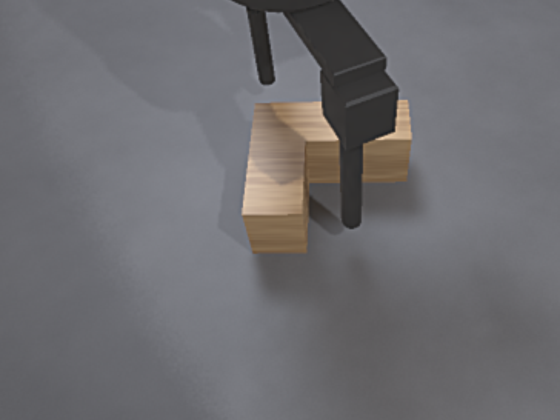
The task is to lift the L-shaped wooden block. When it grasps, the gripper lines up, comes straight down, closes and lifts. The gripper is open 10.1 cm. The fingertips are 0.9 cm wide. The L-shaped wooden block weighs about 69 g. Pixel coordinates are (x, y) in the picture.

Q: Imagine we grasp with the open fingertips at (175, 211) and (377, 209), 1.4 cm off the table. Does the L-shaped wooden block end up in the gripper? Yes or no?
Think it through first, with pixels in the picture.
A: Way in: clear.
The fingers overlap it by 2.0 cm from their tips.
Width at the pads: 2.6 cm
Once gripped, the pads press on it head-on.
Weight: about 69 g
Center of mass: (313, 161), 3.4 cm horizontally from the middle of where it's gripped
The pads can hold that.
Answer: Yes
